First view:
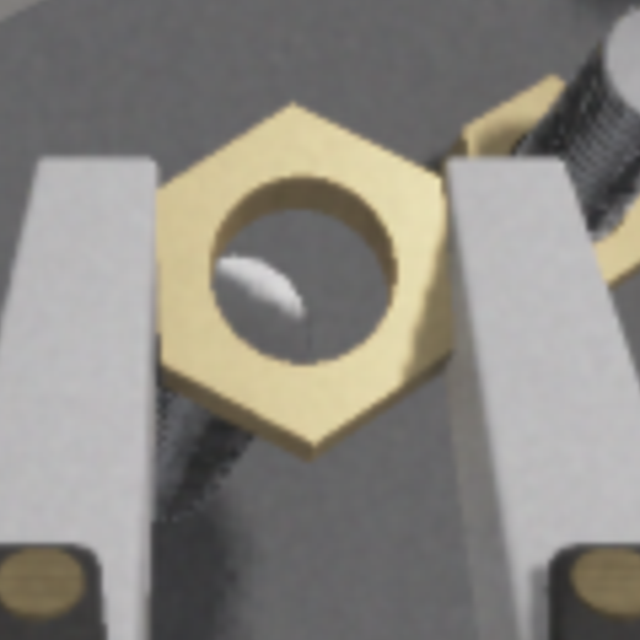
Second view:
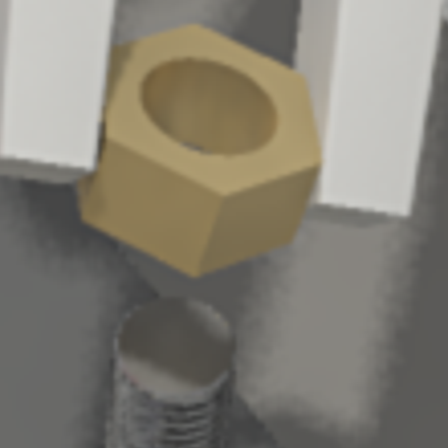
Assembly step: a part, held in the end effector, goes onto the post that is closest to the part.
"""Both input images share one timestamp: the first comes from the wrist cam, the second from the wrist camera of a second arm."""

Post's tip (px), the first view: (238, 325)
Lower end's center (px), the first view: (298, 298)
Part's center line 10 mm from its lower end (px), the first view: (303, 269)
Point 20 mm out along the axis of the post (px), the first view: (292, 236)
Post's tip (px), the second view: (175, 344)
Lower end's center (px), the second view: (180, 189)
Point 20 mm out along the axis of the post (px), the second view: (190, 212)
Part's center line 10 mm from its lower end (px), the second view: (208, 107)
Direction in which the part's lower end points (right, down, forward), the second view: [-0.22, 0.77, 0.60]
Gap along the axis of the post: 18.4 mm
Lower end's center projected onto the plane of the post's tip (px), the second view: (167, 310)
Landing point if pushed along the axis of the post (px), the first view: (248, 376)
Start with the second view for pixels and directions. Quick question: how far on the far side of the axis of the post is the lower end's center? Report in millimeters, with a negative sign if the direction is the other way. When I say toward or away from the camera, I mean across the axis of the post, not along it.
+3.8
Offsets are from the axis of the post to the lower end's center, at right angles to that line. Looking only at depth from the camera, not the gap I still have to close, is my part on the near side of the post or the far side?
It's on the far side.
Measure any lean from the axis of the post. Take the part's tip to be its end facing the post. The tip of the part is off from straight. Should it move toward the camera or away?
away
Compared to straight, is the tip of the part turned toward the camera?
Yes
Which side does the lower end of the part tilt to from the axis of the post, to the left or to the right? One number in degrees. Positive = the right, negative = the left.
-9
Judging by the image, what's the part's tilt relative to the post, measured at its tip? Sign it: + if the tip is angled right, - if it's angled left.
-9°
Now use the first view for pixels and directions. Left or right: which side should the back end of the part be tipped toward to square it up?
Right
